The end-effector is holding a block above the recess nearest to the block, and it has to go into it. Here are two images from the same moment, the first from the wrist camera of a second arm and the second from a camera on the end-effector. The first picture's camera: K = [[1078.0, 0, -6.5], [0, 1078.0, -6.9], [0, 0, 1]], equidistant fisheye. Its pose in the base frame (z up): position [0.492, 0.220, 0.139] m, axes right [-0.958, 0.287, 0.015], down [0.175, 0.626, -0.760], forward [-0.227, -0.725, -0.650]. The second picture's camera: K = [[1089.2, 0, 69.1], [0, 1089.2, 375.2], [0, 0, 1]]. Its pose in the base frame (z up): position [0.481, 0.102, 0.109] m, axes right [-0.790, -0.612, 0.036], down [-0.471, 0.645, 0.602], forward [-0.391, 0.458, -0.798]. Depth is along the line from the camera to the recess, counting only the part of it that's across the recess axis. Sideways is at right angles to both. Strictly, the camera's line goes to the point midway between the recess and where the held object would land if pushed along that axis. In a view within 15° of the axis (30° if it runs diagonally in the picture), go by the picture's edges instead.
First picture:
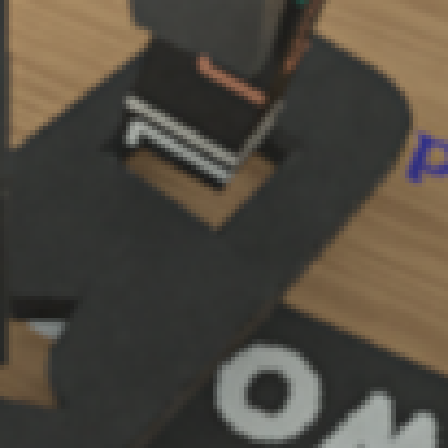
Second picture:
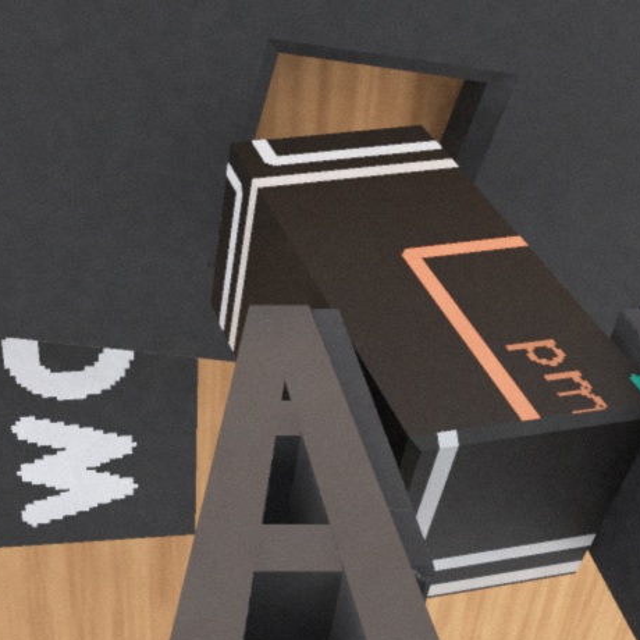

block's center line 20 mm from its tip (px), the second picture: (396, 350)
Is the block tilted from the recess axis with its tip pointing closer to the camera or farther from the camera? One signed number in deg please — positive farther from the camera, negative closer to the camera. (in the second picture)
-9.2
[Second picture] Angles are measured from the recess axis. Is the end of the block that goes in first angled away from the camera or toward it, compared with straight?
toward
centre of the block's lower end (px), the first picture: (192, 136)
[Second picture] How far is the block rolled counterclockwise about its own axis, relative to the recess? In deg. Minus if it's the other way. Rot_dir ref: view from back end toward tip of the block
8.9
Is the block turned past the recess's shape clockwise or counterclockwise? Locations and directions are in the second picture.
counterclockwise
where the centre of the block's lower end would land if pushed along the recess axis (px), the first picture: (184, 172)
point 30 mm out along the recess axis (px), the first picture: (236, 7)
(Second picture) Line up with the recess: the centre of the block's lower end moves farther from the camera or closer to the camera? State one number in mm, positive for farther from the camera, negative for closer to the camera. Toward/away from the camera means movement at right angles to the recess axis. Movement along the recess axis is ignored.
3.5
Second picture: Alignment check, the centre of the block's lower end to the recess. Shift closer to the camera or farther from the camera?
farther
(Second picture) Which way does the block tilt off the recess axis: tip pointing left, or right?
left
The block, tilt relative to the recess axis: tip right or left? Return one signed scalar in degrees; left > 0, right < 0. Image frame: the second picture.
5.5
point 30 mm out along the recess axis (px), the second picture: (448, 347)
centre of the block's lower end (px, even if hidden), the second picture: (308, 214)
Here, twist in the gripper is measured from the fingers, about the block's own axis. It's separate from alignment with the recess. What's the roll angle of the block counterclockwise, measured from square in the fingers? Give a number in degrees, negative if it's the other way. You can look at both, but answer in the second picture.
-0.6
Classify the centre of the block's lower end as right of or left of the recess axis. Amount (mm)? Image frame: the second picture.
5.5 mm left
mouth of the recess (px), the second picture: (355, 175)
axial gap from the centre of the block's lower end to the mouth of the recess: 8.4 mm
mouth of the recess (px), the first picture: (205, 147)
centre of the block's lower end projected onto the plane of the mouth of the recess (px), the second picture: (290, 174)
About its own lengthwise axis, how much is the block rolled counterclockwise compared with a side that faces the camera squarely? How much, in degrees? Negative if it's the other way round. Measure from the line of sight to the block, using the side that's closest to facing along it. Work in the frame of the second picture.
-34.8
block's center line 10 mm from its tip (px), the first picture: (212, 87)
